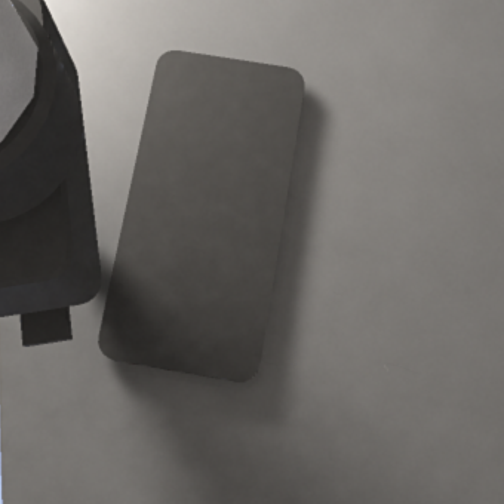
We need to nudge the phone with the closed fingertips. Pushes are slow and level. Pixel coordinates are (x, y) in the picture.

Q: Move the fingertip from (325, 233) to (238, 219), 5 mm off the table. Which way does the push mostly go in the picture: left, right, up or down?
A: left

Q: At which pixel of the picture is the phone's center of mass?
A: (206, 209)

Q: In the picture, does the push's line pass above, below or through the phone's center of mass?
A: Through it

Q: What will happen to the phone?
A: It slides along with almost no turn.
